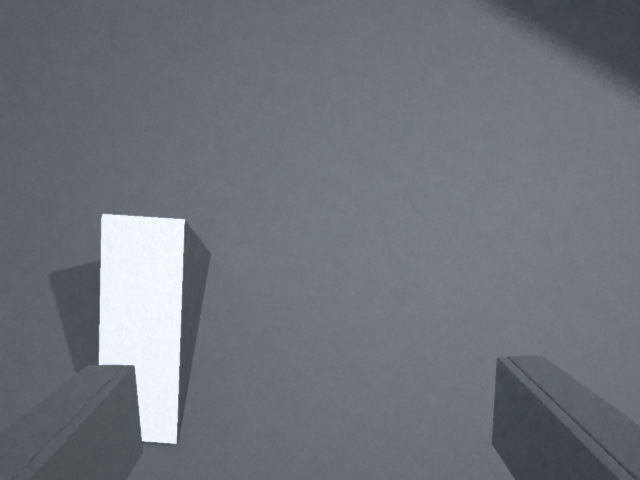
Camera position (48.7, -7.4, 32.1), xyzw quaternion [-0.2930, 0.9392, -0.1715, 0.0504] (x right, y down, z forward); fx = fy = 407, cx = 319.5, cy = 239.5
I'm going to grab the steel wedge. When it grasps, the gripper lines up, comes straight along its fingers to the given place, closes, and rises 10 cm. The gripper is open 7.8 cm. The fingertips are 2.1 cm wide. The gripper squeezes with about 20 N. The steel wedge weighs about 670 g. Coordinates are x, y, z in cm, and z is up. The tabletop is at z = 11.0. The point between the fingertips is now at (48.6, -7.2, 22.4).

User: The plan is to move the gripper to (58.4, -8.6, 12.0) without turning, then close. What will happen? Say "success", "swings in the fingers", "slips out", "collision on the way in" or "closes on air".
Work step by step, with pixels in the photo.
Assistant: Open fingertips: (99, 259) and (251, 256)
Their height above the table: 1.0 cm
Way in: clear.
The fingers overlap it by 3.2 cm from their tips.
Width at the pads: 3.8 cm
Once gripped, the pads press on it head-on.
Weight: about 670 g
Center of mass: (154, 305)
The pads can hold that.
Answer: success

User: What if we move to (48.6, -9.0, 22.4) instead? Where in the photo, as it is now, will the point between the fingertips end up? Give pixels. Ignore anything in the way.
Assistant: (361, 335)

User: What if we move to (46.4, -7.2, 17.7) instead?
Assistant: (373, 442)
